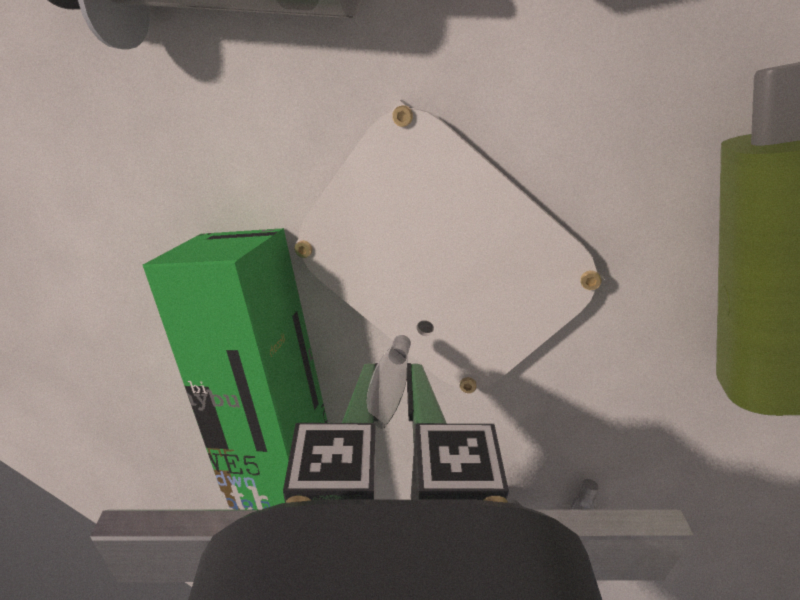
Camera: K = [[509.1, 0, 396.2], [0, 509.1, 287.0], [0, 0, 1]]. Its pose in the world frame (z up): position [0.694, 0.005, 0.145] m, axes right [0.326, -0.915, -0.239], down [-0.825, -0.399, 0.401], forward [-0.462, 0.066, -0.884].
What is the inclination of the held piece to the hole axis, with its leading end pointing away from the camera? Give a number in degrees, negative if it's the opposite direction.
1
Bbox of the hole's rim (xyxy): [416, 320, 434, 336]
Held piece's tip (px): (402, 342)
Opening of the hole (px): (425, 328)
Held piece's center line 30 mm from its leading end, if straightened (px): (374, 402)
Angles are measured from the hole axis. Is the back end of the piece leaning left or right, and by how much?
Right, 3°
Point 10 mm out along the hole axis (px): (419, 344)
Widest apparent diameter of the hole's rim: 18 px
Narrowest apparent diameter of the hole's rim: 15 px
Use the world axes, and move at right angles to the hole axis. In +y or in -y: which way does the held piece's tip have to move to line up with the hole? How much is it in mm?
-y, 5 mm
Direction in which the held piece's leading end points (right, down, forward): [0.18, -0.40, 0.90]
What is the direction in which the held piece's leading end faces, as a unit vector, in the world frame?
[-0.02, 0.05, -1.00]
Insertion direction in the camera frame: [0.24, -0.40, 0.88]
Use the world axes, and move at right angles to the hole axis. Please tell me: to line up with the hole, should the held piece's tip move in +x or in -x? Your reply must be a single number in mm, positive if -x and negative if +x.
-1
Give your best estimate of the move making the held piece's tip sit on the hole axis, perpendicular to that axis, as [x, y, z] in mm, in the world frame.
[1.1, -4.8, 0.0]
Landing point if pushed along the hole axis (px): (410, 324)
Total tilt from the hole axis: 3°
